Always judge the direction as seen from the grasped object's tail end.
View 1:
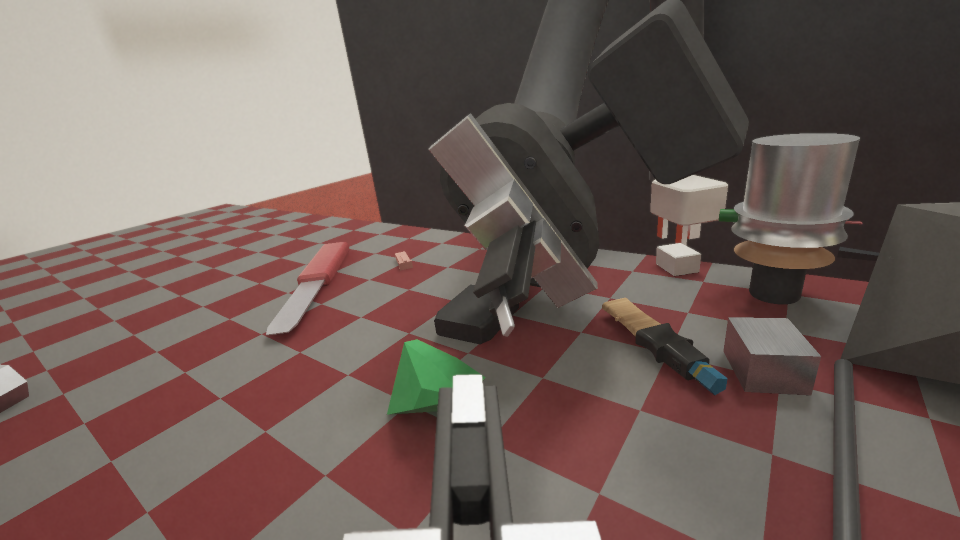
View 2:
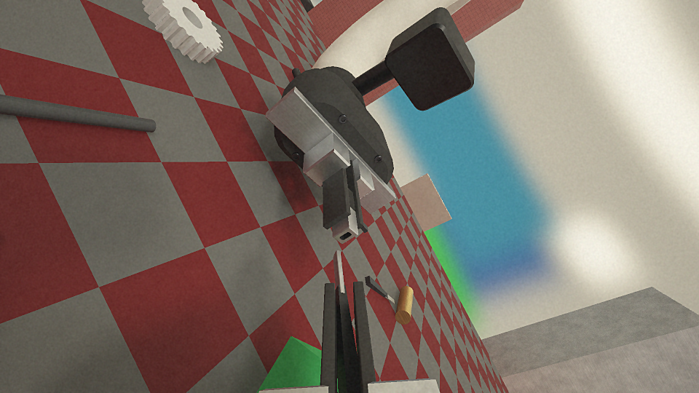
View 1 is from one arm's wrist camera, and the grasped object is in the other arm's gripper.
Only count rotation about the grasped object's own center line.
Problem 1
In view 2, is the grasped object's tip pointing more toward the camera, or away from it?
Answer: away

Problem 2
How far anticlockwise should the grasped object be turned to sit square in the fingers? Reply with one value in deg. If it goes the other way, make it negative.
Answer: 20
